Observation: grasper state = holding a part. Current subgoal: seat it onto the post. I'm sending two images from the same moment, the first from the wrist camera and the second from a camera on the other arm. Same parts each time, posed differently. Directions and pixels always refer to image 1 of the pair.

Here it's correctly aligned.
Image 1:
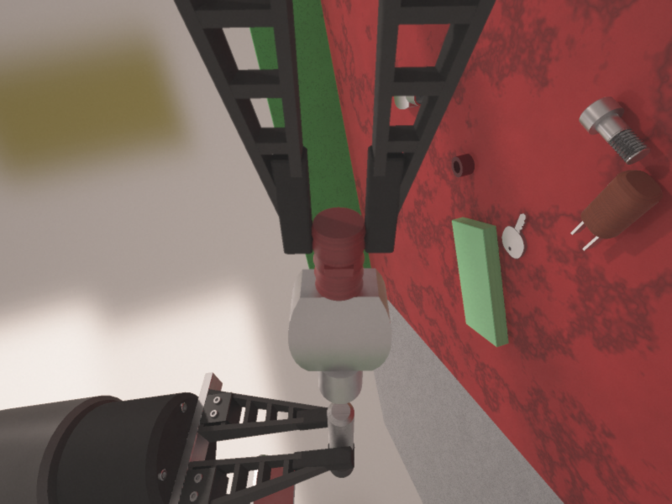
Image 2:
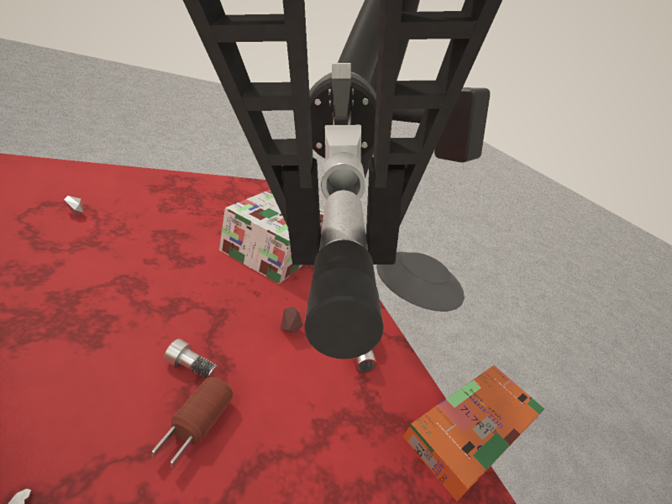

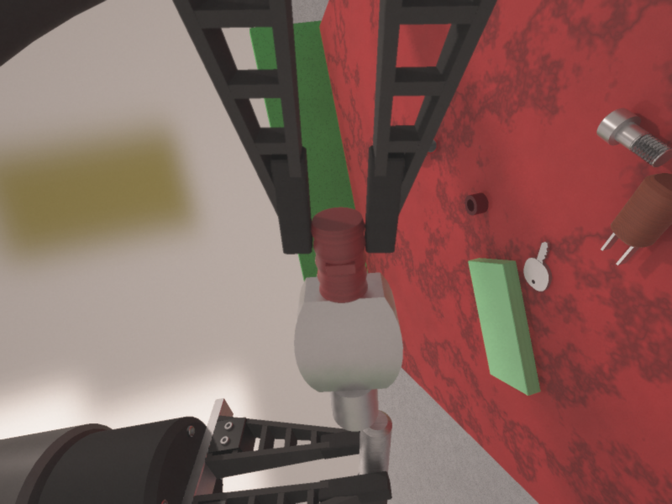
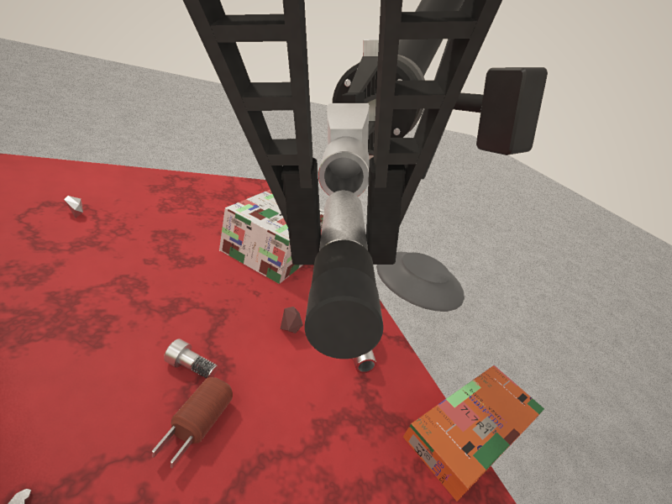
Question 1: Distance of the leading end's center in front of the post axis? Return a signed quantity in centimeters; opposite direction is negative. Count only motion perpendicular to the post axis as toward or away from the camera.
+0.11

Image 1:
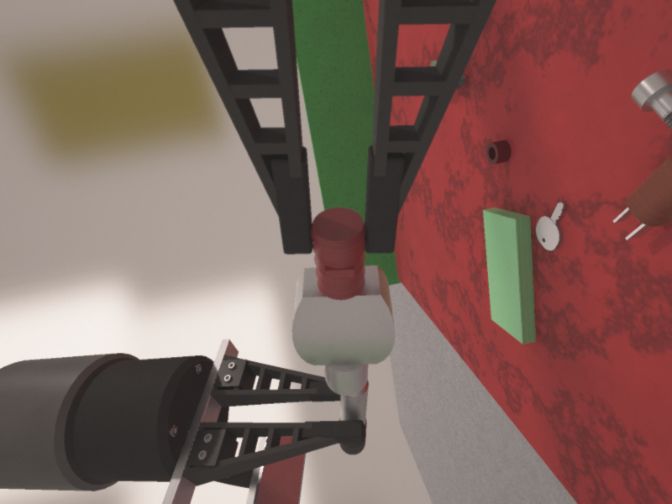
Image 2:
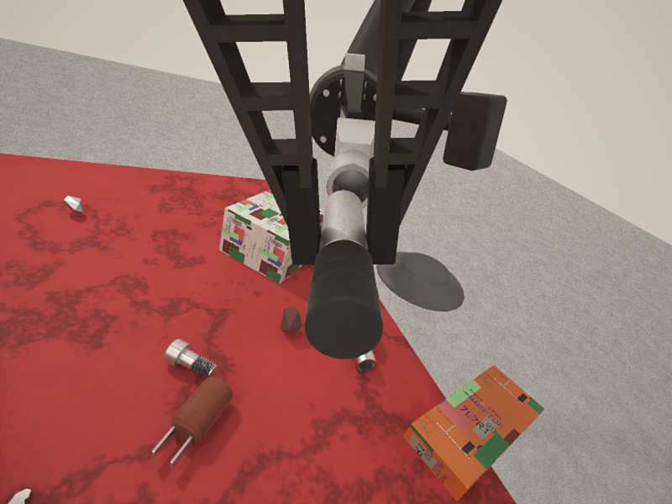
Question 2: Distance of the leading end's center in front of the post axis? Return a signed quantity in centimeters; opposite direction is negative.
+0.28

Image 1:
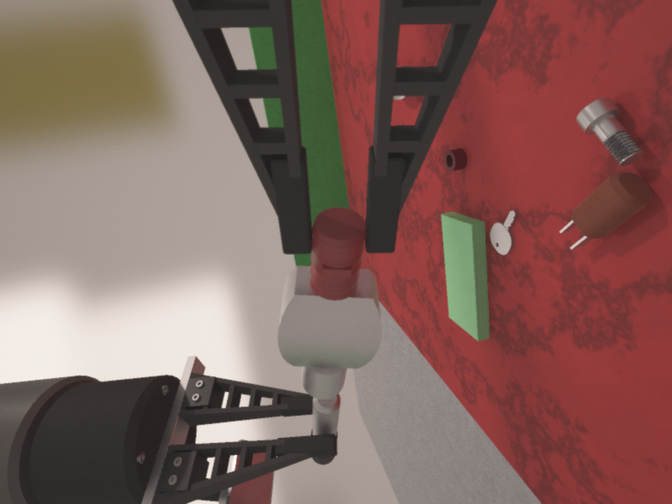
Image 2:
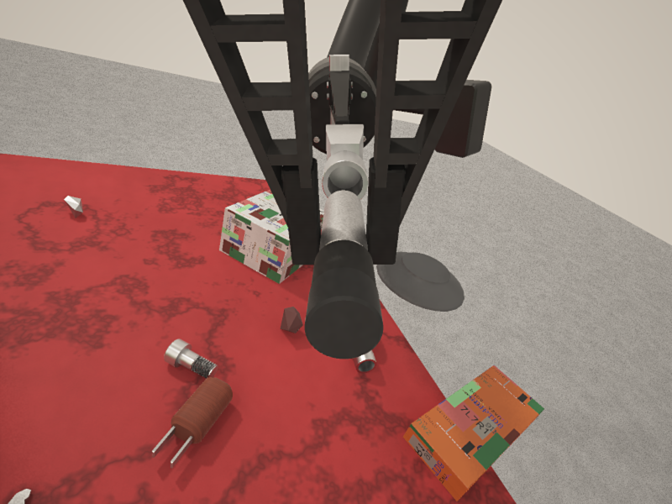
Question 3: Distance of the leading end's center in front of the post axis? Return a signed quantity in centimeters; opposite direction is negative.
+0.09

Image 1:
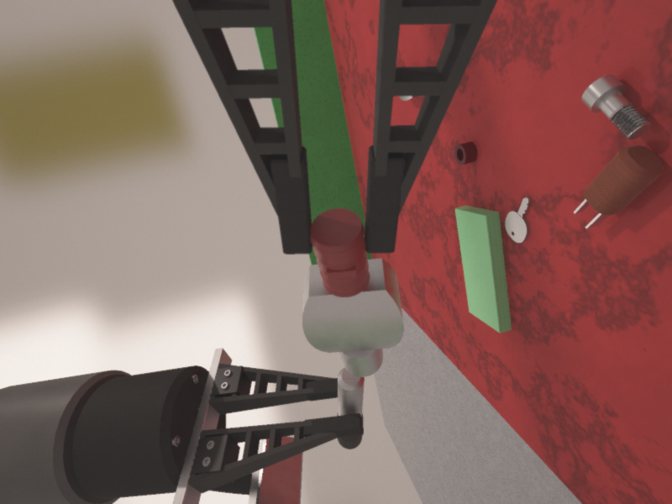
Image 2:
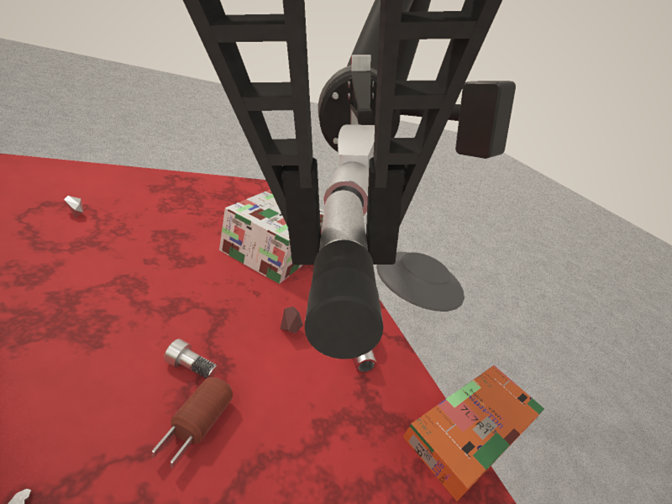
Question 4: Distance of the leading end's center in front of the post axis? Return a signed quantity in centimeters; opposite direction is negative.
+0.08
